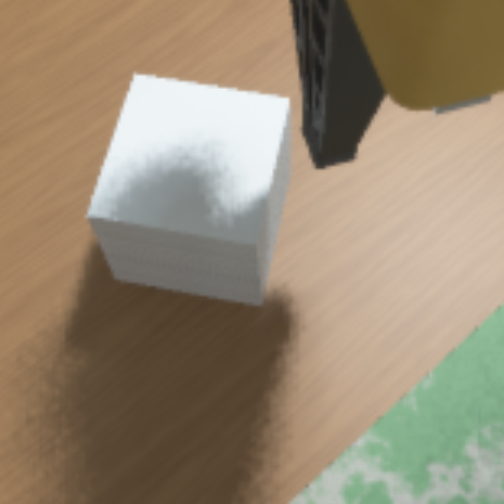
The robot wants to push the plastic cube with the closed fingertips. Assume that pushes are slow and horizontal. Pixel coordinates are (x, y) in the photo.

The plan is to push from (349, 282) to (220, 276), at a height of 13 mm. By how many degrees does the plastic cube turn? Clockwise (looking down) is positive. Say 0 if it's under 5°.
27
